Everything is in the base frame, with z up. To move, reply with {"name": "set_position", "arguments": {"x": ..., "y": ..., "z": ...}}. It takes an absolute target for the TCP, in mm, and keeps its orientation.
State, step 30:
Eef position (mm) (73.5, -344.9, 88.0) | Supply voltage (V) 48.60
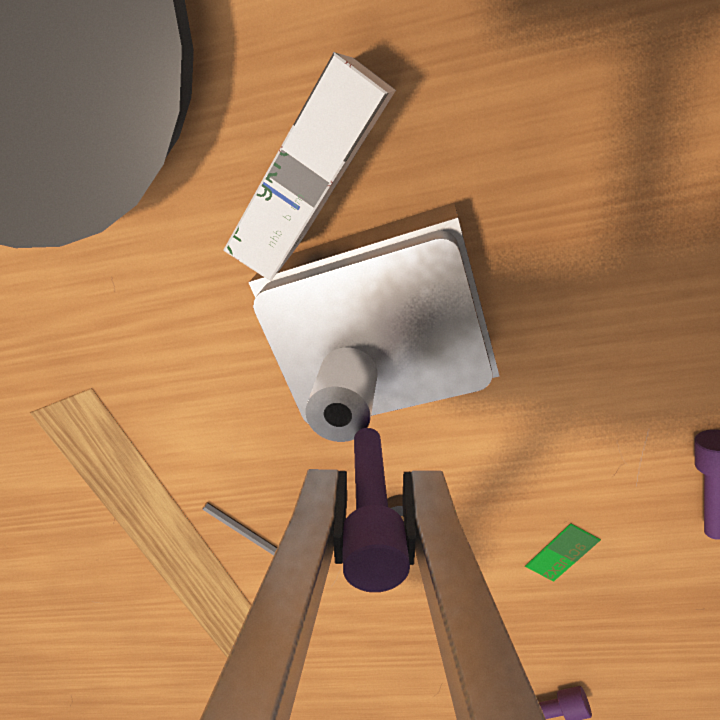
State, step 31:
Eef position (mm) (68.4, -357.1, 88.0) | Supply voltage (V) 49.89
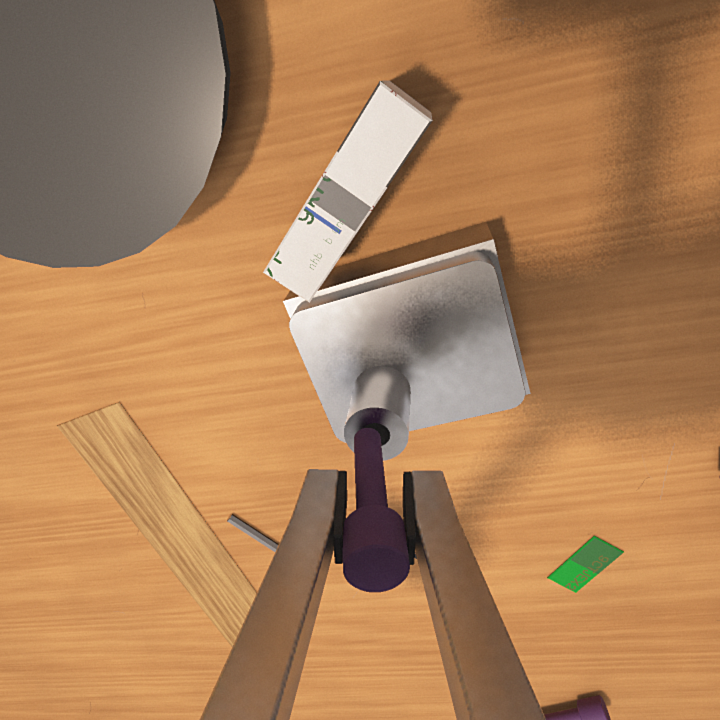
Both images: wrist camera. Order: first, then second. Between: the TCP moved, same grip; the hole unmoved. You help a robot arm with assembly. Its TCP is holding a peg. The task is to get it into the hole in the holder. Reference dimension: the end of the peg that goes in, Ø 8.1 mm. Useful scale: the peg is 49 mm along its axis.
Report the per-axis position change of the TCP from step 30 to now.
(-5.1, -12.2, 0.0)
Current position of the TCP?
(68.4, -357.1, 88.0)
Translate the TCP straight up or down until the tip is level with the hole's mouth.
{"name": "set_position", "arguments": {"x": 68.4, "y": -357.1, "z": 86.4}}
